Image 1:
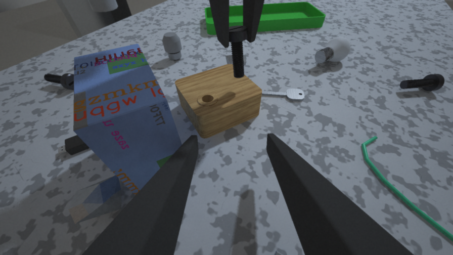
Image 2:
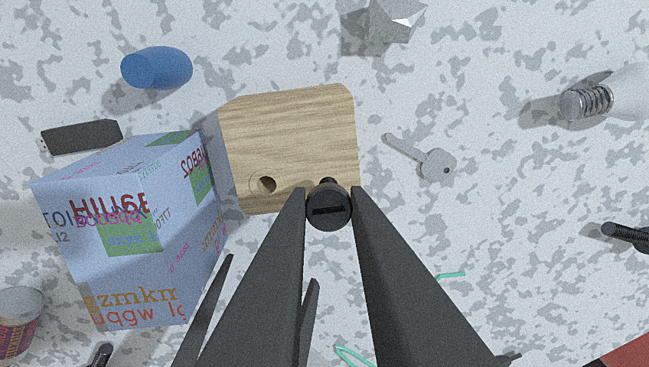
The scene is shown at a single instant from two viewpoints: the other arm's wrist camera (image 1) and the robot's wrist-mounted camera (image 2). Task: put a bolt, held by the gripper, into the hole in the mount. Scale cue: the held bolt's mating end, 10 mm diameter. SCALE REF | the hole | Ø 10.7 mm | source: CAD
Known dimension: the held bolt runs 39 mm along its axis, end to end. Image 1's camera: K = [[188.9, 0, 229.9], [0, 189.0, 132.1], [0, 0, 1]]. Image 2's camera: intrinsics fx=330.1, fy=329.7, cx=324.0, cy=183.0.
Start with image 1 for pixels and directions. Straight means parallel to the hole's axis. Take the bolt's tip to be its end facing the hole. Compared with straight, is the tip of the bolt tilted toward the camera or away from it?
The tip is tilted 7° toward the camera.

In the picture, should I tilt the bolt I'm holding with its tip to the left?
Yes

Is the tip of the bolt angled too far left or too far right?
Too far right

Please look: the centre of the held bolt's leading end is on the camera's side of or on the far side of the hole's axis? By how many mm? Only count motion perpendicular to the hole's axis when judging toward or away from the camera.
Far side, 15 mm

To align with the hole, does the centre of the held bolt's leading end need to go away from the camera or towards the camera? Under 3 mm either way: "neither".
Towards

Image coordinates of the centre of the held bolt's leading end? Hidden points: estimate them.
[239, 75]

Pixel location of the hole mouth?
[207, 98]

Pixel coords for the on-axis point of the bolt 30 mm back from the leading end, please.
[236, 41]

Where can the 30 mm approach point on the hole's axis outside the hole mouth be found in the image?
[203, 68]

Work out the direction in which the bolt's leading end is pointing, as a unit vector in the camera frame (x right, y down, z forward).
[0.10, 0.74, 0.67]

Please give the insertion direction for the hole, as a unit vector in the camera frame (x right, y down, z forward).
[0.01, 0.66, 0.75]

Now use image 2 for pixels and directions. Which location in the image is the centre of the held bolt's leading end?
[328, 185]

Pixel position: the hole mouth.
[266, 185]

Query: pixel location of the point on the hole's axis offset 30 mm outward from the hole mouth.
[257, 209]

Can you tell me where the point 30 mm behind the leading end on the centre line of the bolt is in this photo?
[328, 203]

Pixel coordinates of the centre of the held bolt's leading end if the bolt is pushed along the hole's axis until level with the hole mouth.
[327, 177]

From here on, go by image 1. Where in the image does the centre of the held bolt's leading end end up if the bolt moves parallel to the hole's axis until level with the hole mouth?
[238, 87]
